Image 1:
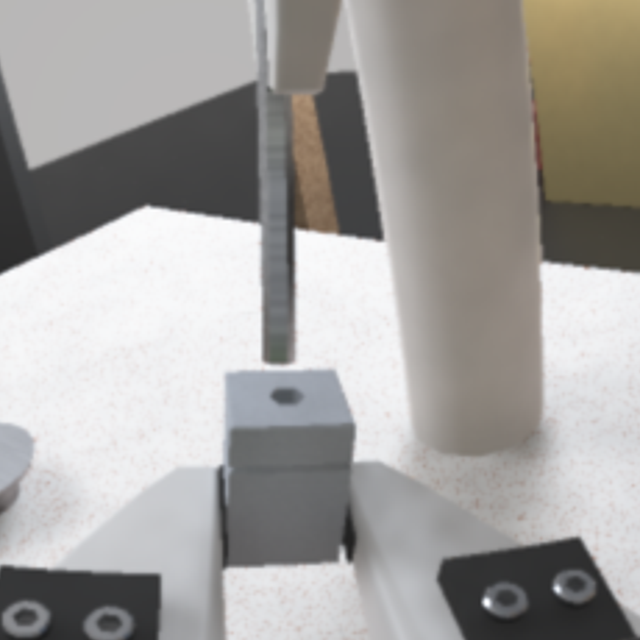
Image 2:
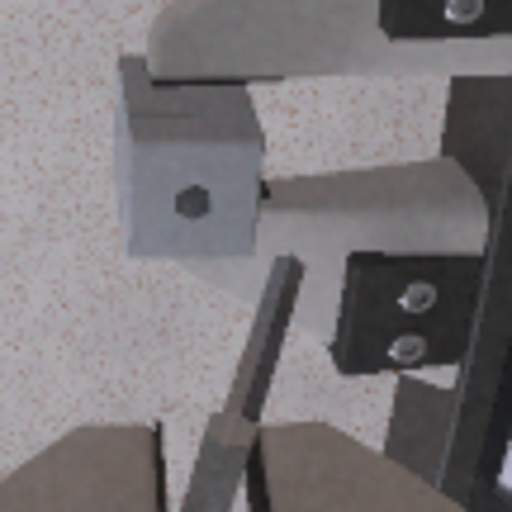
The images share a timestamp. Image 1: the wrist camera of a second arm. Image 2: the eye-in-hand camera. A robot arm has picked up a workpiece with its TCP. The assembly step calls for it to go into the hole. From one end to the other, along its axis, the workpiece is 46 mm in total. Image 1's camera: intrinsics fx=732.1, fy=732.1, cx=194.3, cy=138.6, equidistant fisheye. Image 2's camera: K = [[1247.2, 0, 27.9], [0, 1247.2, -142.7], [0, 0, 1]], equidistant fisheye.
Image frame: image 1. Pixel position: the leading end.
(278, 363)
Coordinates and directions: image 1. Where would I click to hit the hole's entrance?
(287, 396)
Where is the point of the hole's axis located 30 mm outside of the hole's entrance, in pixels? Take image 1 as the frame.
(297, 159)
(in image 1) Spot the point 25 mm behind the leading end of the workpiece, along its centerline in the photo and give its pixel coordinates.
(276, 132)
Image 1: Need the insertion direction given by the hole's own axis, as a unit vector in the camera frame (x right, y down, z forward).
[0.00, 0.98, 0.19]
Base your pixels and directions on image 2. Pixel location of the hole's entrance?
(194, 202)
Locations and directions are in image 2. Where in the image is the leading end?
(288, 267)
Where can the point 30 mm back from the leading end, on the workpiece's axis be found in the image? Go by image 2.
(226, 457)
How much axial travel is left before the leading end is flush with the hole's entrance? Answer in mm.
10 mm
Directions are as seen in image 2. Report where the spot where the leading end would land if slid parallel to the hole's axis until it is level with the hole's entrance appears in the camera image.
(273, 219)
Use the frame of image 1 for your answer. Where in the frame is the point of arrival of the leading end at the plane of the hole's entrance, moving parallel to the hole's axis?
(274, 436)
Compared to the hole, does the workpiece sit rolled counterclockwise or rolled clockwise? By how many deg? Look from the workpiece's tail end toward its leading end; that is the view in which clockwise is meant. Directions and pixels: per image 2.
Can't tell exactly from this view: probably between 27° clockwise and 5° counterclockwise. A closer look or another angle would help.
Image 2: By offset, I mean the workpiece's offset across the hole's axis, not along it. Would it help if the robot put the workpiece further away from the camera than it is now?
No
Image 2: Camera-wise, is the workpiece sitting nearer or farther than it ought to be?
farther
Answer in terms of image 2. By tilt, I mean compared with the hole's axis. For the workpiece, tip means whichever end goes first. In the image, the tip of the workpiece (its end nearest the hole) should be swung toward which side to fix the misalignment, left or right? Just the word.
left
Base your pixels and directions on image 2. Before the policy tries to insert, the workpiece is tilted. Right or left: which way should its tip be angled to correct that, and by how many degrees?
Left, 19 degrees
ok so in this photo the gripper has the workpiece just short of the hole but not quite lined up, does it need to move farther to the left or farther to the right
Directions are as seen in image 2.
farther to the left
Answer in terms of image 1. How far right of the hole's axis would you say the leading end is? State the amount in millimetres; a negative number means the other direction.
-1
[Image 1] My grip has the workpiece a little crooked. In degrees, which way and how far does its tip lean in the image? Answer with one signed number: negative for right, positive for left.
-3°
